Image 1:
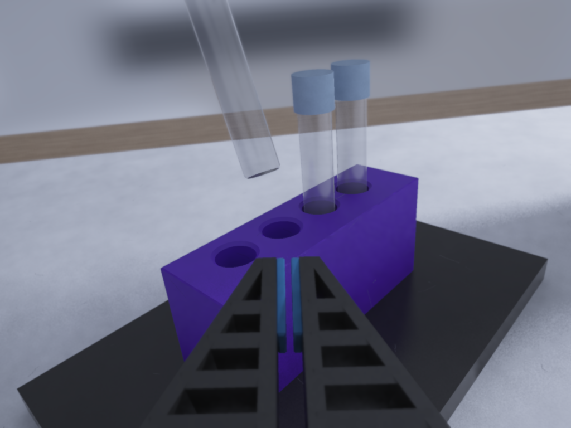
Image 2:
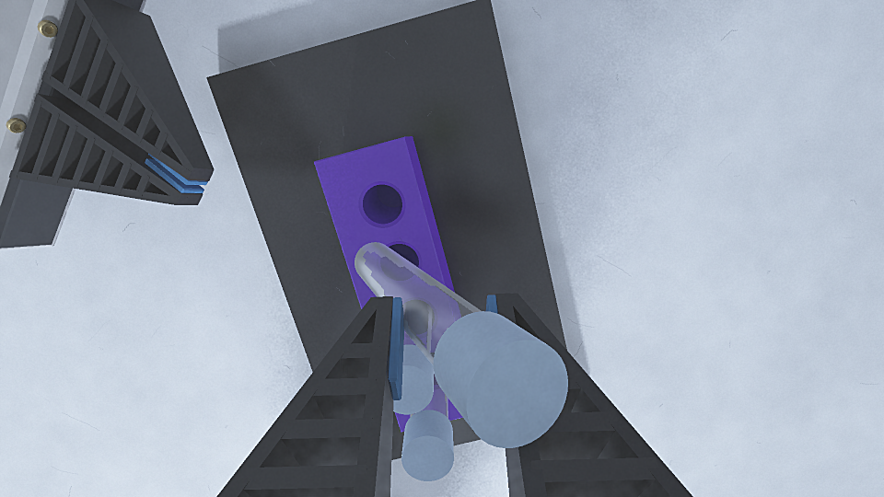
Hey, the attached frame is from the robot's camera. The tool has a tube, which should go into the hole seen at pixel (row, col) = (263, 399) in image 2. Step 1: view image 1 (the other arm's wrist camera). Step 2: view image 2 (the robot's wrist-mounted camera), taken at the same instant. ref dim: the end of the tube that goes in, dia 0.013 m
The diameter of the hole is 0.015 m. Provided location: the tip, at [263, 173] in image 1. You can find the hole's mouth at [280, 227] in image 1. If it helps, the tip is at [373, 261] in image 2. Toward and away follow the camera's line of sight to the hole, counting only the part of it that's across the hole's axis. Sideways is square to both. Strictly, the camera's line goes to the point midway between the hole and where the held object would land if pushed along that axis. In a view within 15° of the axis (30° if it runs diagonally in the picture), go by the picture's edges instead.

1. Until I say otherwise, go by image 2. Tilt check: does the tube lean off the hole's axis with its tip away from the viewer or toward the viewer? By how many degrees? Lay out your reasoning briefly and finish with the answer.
Tip at [373, 261]
50 mm back along its center line: [418, 302]
If it were straight, that would be at [343, 320]
The difference has a component of 38.5 px toward the viewer
At about 4.16 px/mm, that's 38.5 / 4.16 = 9.3 mm
Its back end leans asin(9.3 / 50) = 11° that way, so its tip points away from the viewer
Answer: 11 deg away

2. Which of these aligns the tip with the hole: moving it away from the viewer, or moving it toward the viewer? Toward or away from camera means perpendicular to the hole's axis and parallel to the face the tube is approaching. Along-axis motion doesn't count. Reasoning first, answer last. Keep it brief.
Image 2: tip at [373, 261], hole at [399, 263]
Image 1: tip at [263, 173], hole at [280, 227]
Let g be the gap along the axis, d the offset away from image 2's camera, and s the offset to the right in image 2
s ≈ -8.5 mm
In image 2 it looks 1.8 mm out along the axis: 0.28 g + 0.96 d + 0.08 s = 1.8
In image 1 it looks 19.0 mm out along the axis: 0.88 g + 0.05 d + 0.48 s = 19.0
Solving: g = 26.5 mm, d = -5.2 mm
Answer: away

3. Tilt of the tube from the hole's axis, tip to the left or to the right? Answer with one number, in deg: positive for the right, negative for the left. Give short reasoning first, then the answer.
Tip at [373, 261]
50 mm back along its center line: [418, 302]
If it were straight, that would be at [343, 320]
The difference has a component of 62.9 px to the right
At about 4.44 px/mm, that's 62.9 / 4.44 = 14.2 mm
Its back end leans asin(14.2 / 50) = 16° that way, so its tip points to the left
Answer: -16
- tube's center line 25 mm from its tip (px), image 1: [239, 101]
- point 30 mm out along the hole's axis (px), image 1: [273, 153]
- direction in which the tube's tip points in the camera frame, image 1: [0.31, 0.93, 0.19]
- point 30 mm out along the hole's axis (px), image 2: [391, 288]
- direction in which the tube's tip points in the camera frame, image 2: [-0.34, -0.16, 0.93]
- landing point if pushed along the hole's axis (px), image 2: [383, 243]
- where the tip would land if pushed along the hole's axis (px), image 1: [270, 239]

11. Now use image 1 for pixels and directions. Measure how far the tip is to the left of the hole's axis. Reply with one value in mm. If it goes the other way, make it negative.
4.3

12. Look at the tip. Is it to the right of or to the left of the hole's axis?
left
